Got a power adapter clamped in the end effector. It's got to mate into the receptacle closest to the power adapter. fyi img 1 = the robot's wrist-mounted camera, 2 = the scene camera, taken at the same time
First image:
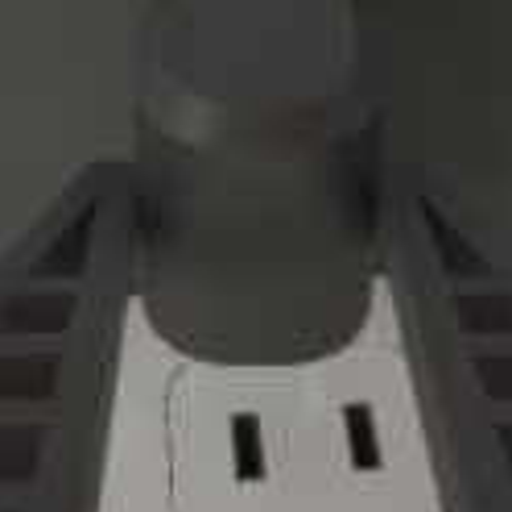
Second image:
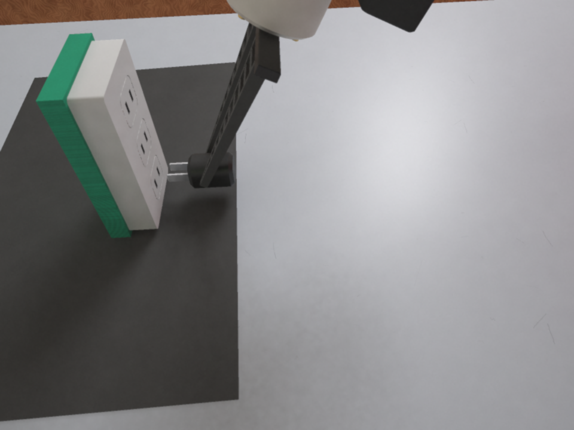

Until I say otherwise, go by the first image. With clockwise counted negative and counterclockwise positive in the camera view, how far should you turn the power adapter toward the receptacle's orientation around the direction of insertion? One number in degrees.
+5°
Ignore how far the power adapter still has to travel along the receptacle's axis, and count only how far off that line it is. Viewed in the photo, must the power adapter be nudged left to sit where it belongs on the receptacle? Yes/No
No
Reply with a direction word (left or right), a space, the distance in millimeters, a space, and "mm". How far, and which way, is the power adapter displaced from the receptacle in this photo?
left 5.6 mm
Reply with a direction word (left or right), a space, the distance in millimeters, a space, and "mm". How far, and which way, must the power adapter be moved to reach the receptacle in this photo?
right 5.6 mm
